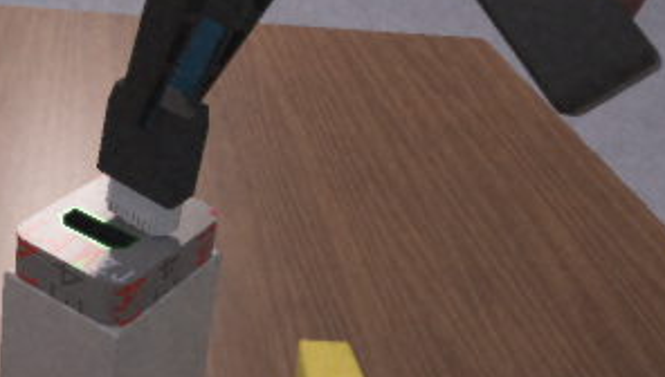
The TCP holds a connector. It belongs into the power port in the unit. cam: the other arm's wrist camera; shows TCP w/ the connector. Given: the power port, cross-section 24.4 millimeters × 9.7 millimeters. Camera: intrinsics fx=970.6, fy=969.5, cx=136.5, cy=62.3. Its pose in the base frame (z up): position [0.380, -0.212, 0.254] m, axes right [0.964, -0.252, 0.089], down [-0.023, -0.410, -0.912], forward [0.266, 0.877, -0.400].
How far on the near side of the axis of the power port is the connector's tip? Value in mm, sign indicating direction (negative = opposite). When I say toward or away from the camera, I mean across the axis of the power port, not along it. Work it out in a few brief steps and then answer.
Lower end at (137, 217), power port at (95, 229)
Gap along the axis ≈ 2.5 mm
Pushed straight in, it lands at (137, 224)
Its miss has a component of 9.4 px to the far side
Scale that way ≈ 1.86 px/mm
Offset = 9.4 / 1.86 = 5.1 mm
So: -5.1
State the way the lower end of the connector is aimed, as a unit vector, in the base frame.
[-0.05, 0.07, -1.00]
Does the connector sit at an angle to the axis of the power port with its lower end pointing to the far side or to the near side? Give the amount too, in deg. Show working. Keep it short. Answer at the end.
If it were straight, the connector would be seen about 57° from end-on
It's seen about 55° from end-on
Its tail end leans 57 - 55 = 2° to the near side, so its lower end points to the far side
So: Far side, 2 deg
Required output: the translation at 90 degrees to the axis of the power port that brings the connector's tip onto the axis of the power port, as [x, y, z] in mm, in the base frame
[-13.1, -1.4, 0.0]
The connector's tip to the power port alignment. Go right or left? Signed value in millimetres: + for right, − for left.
-12.2
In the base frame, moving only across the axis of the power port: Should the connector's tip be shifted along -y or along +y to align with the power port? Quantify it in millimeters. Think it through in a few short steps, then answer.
Move right ≈ -12.2 mm, along [0.96, -0.29, 0.00]
Move to the far side ≈ -5.0 mm, along [0.29, 0.96, 0.00]
y: -12.2 × -0.29 + -5.0 × 0.96 = -1.3 mm
So: -y, 1.3 mm
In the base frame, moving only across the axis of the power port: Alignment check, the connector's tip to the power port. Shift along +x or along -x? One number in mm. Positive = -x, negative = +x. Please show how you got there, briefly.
Move right ≈ -12.2 mm, along [0.96, -0.29, 0.00]
Move to the far side ≈ -5.0 mm, along [0.29, 0.96, 0.00]
x: -12.2 × 0.96 + -5.0 × 0.29 = -13.2 mm
So: 13.2
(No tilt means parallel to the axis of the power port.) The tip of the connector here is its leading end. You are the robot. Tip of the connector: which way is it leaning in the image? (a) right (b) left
b
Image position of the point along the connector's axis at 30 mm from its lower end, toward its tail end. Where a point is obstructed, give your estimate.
(154, 132)
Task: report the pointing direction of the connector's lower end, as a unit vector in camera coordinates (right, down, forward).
[-0.16, 0.88, 0.44]
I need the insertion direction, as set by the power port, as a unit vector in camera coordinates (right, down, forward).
[-0.09, 0.91, 0.40]
